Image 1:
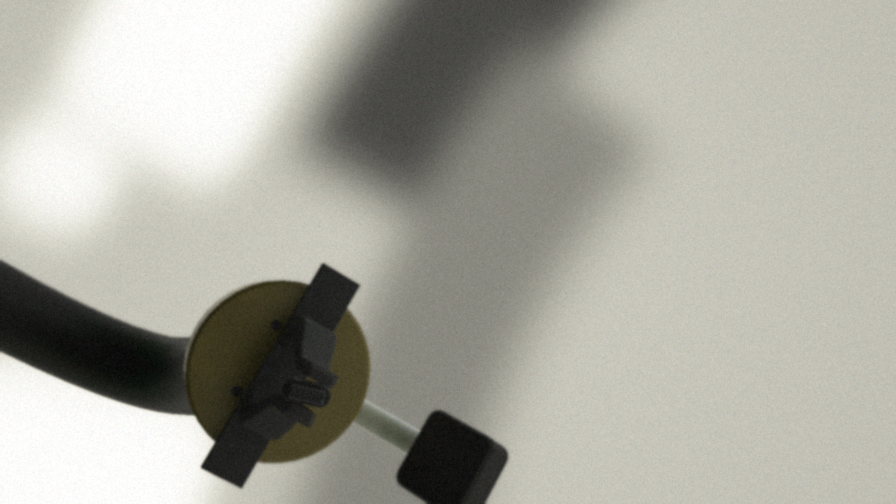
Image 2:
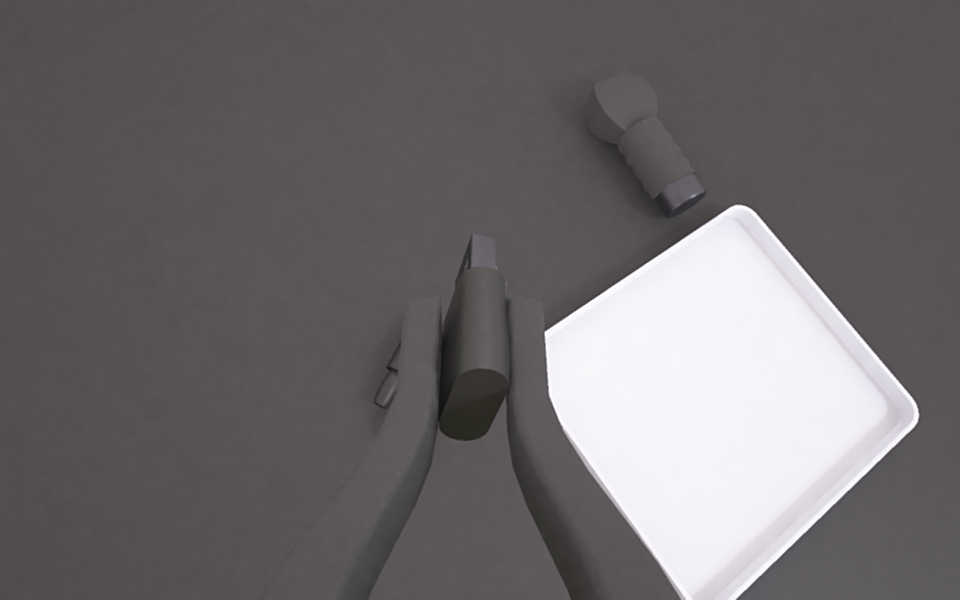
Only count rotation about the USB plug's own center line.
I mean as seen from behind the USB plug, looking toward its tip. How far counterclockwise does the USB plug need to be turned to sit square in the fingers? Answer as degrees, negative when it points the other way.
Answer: 15
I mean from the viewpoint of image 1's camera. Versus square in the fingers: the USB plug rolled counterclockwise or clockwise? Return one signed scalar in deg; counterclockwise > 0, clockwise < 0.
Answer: 15
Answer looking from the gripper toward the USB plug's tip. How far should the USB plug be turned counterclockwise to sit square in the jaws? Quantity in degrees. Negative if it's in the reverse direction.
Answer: 15
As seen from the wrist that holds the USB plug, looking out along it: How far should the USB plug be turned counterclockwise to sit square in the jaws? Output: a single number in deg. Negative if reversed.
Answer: 15
